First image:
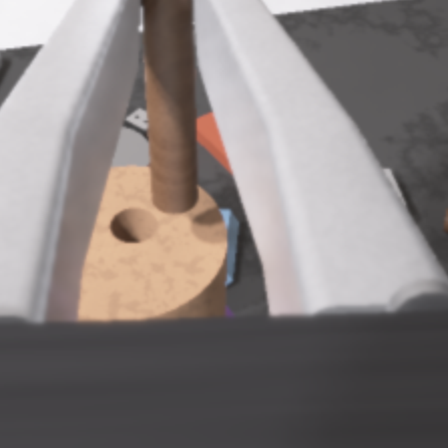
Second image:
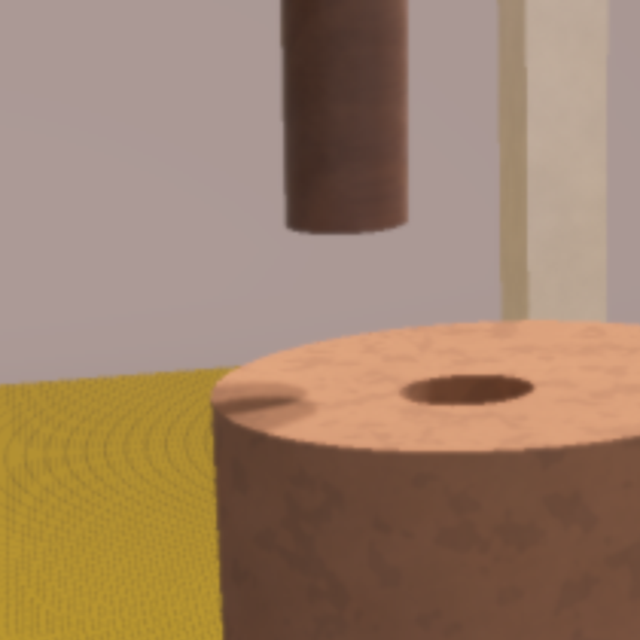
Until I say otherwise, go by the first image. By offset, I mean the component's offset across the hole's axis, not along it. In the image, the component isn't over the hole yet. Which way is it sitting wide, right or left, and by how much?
Right, 8 mm

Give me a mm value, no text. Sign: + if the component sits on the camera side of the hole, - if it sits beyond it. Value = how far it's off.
5

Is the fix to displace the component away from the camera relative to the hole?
Yes

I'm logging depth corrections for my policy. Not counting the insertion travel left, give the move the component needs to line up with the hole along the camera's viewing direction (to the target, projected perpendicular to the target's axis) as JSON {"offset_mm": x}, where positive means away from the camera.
{"offset_mm": 5}
